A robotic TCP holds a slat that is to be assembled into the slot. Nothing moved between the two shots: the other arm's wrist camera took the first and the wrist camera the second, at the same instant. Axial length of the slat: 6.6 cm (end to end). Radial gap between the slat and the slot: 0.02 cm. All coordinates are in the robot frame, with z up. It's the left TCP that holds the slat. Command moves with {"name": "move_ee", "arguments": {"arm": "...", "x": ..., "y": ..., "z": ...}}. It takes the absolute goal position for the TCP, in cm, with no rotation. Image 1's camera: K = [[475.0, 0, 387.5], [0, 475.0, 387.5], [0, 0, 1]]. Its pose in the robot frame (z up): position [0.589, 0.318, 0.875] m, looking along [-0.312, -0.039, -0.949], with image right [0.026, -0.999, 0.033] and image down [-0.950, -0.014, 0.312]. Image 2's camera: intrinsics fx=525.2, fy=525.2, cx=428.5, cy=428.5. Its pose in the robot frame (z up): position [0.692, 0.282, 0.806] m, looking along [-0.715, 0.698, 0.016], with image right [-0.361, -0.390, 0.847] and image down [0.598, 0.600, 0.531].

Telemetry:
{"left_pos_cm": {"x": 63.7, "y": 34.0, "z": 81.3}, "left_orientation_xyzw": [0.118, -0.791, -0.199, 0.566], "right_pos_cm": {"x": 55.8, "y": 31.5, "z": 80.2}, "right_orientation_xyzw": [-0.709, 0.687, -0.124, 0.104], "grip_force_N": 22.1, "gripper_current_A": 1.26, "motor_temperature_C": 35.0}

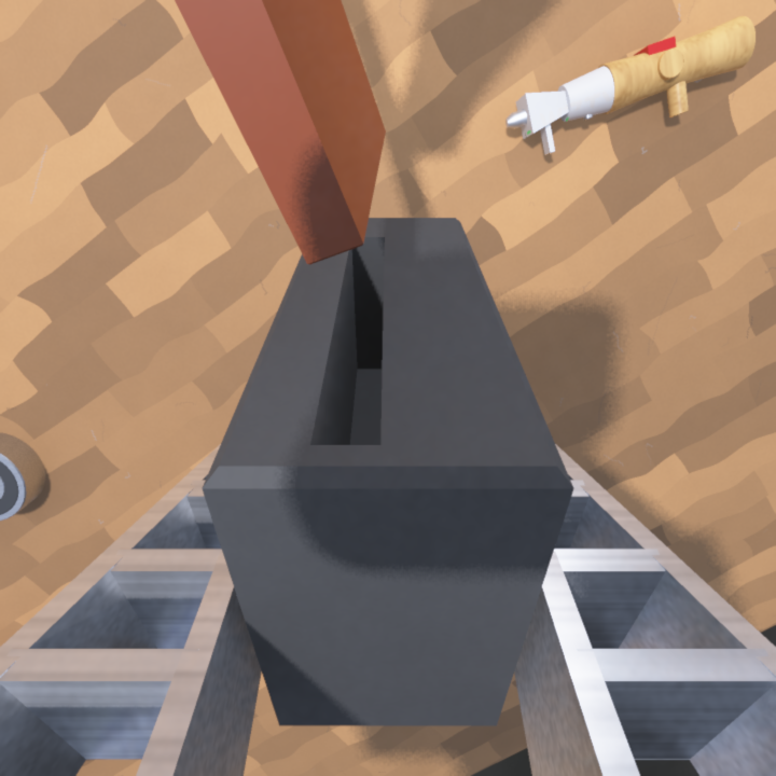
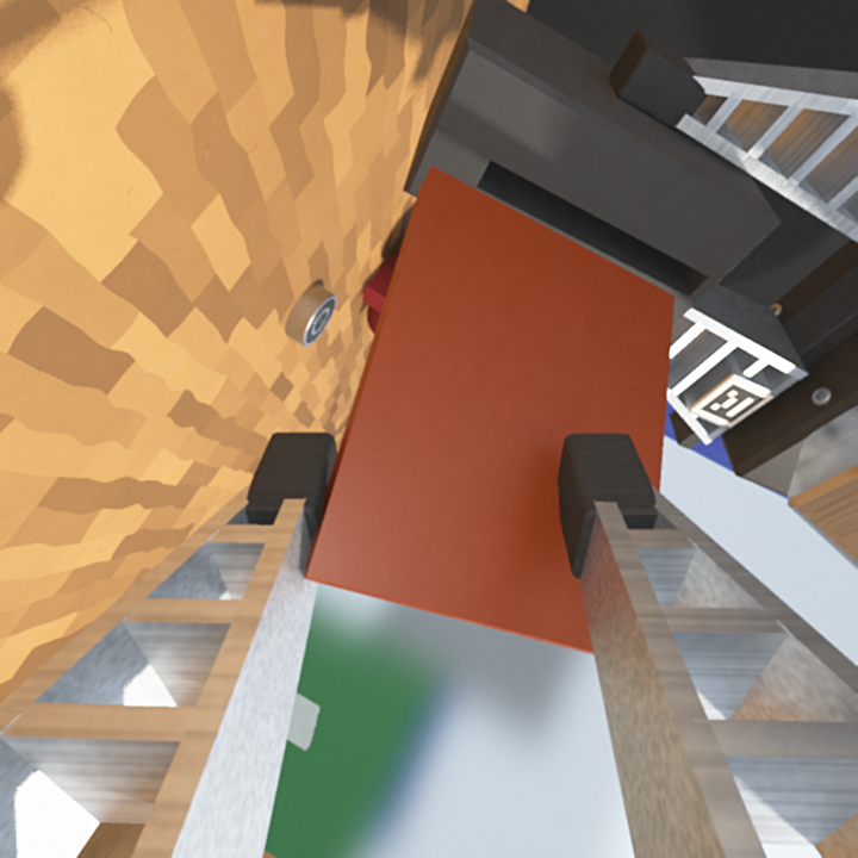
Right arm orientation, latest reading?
[-0.709, 0.687, -0.124, 0.104]

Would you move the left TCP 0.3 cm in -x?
{"name": "move_ee", "arguments": {"arm": "left", "x": 63.4, "y": 34.0, "z": 81.3}}

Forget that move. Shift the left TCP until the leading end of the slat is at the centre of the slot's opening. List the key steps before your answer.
Now at {"x": 63.7, "y": 34.0, "z": 81.3}
Move by {"x": -1.5, "y": 0.0, "z": 0.7}
x: 63.7 - 1.5 = 62.2
y: 34.0 + 0.0 = 34.0
z: 81.3 + 0.7 = 82.0
Answer: {"name": "move_ee", "arguments": {"arm": "left", "x": 62.2, "y": 34.0, "z": 82.0}}
